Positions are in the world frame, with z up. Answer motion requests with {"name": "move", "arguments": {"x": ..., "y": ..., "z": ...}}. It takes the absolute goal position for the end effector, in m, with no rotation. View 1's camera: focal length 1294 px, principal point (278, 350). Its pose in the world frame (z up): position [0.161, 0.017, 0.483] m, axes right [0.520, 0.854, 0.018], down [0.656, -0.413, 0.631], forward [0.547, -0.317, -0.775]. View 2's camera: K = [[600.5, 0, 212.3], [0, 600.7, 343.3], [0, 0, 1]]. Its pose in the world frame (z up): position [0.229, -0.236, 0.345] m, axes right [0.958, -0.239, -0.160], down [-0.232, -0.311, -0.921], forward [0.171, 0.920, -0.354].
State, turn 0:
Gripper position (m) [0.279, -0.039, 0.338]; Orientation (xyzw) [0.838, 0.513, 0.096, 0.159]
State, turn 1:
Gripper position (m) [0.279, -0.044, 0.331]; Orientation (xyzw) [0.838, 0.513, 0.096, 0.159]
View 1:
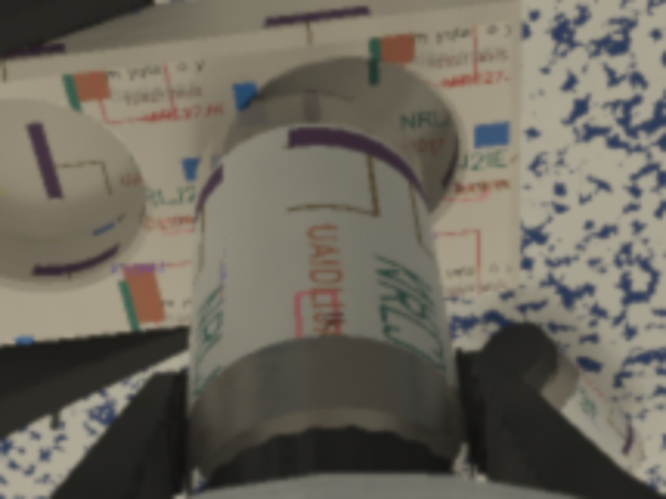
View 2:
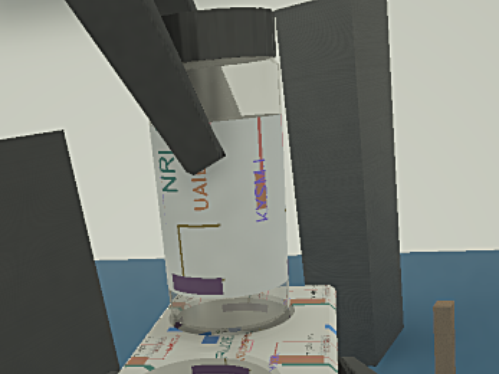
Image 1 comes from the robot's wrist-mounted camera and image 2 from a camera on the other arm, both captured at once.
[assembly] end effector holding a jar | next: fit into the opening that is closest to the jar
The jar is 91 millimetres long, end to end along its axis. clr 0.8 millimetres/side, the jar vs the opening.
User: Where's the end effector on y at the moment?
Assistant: -0.044 m
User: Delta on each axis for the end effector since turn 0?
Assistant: [0.000, -0.005, -0.007]
